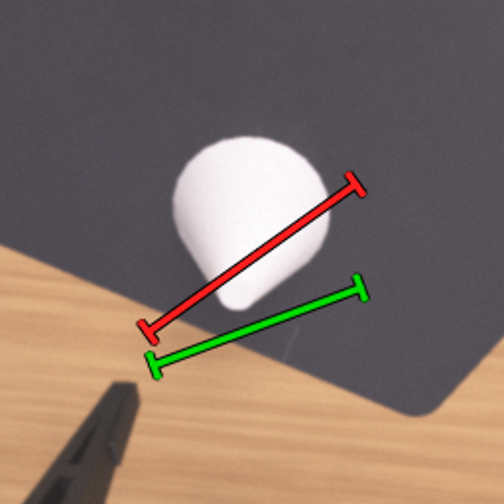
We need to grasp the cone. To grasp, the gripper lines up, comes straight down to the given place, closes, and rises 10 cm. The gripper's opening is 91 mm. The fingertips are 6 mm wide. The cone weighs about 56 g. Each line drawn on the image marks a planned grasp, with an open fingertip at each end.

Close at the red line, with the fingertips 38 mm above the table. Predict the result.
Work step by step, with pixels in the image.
Open fingertips: (148, 332) and (355, 184)
Way in: clear.
The fingers overlap it by 19 mm from their tips.
Width at the pads: 25 mm
Once gripped, the pads press on it about 25° from head-on.
Weight: about 56 g
Center of mass: (247, 235), 0 mm horizontally from the middle of where it's gripped
The pads can hold that.
Answer: It's held firmly, and lifts cleanly.
